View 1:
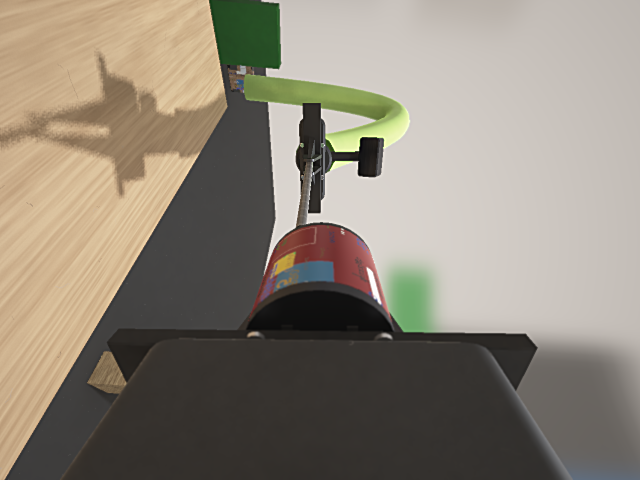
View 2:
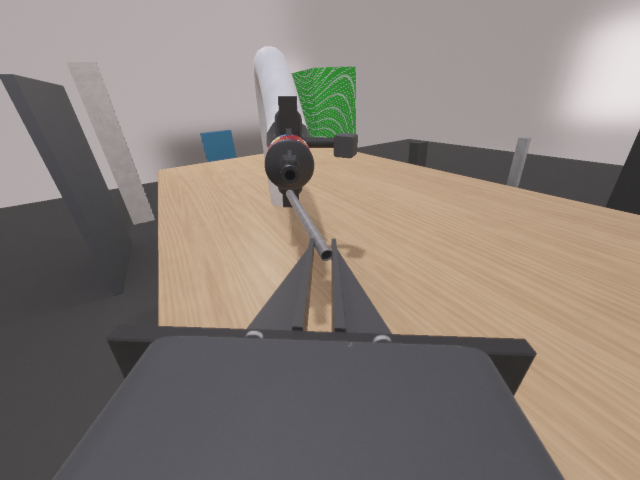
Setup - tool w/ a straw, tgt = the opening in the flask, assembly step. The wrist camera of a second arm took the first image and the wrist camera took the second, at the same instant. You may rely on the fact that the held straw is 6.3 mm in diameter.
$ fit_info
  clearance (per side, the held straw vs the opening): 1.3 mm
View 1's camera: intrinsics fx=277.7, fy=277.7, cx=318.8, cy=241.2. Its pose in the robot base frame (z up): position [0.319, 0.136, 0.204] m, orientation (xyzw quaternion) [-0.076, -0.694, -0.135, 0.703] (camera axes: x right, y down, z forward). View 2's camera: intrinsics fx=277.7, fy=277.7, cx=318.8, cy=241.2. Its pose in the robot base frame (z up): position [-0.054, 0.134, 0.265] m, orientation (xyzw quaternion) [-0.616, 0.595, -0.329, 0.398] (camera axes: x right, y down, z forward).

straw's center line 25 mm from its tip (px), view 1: [303, 208]
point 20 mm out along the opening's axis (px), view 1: [322, 220]
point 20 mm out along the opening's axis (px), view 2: [290, 181]
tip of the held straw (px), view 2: [289, 193]
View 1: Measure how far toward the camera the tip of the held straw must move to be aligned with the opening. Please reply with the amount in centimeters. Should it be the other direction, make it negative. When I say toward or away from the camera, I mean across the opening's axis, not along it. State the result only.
+0.2
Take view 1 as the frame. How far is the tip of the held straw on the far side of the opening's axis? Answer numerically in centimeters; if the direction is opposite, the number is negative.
+0.2
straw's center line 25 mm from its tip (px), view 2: [295, 203]
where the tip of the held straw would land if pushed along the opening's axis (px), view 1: [299, 236]
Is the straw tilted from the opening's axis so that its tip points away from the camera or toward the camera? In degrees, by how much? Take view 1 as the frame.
9 deg away
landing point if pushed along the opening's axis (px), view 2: [289, 190]
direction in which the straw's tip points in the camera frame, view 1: [-0.02, 0.60, -0.80]
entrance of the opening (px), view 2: [290, 175]
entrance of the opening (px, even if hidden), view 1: [322, 235]
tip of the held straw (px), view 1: [300, 229]
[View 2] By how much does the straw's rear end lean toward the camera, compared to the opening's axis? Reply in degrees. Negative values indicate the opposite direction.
0
